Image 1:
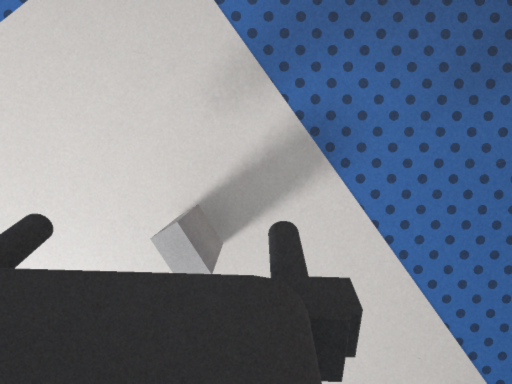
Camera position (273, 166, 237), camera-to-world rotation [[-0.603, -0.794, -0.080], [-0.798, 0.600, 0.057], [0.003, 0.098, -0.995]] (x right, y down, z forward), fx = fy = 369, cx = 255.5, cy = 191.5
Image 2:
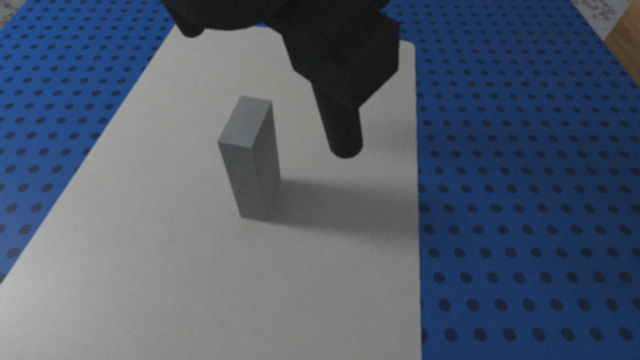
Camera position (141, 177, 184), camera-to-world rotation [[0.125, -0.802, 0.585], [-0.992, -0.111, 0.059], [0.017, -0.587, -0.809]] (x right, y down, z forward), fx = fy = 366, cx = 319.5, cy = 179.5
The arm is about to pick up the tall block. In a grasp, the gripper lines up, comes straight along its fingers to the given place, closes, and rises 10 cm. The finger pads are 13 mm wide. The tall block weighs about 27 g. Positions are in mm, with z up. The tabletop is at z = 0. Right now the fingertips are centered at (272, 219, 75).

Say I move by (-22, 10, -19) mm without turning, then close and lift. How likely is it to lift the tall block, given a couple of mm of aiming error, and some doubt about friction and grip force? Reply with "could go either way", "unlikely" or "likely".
could go either way

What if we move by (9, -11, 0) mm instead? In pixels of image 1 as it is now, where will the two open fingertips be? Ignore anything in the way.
(61, 195) and (276, 202)

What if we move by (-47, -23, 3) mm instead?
(158, 281) and (372, 287)
